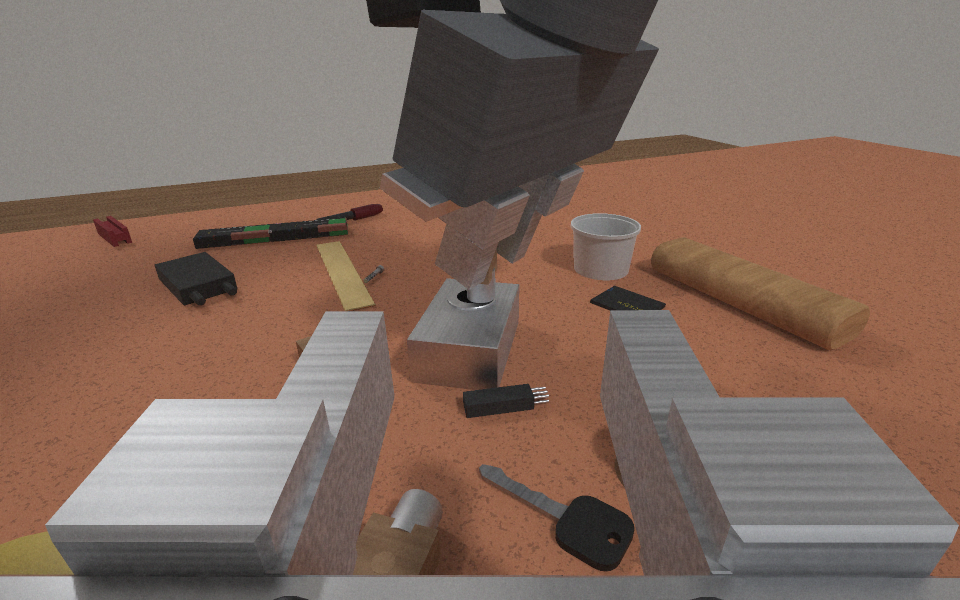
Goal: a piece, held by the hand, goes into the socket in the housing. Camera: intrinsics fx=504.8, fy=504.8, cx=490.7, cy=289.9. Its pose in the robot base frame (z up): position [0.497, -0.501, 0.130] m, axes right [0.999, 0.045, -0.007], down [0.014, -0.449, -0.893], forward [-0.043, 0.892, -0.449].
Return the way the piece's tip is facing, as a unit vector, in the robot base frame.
[0.03, -0.06, -1.00]

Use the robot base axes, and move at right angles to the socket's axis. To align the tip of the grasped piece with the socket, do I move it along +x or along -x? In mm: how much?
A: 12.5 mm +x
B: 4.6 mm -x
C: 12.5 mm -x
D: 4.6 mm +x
B

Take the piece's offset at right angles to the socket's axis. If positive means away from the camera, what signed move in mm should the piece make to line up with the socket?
+2.5 mm

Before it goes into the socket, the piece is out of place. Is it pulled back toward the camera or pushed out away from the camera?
Pulled back

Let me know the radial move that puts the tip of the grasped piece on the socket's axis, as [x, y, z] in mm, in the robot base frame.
[-4.6, 2.2, 0.0]

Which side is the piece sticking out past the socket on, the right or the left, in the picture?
right

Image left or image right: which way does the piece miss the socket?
Image right

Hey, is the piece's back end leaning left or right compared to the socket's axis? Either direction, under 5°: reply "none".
none

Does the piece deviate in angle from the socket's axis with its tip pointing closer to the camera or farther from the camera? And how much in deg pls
closer, 3.3°
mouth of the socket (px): (471, 296)
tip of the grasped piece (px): (481, 297)
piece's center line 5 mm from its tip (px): (481, 287)
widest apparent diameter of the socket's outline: 30 px
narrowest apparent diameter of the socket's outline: 14 px
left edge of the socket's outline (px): (456, 296)
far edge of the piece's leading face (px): (481, 291)
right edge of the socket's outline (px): (486, 295)
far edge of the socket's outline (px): (471, 289)
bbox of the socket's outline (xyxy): [456, 289, 486, 303]
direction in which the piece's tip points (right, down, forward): [0.03, 0.92, 0.40]

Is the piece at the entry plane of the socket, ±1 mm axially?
yes
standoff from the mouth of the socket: 0.5 mm
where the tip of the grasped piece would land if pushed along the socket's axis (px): (481, 298)
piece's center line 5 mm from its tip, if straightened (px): (481, 287)
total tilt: 3.6°
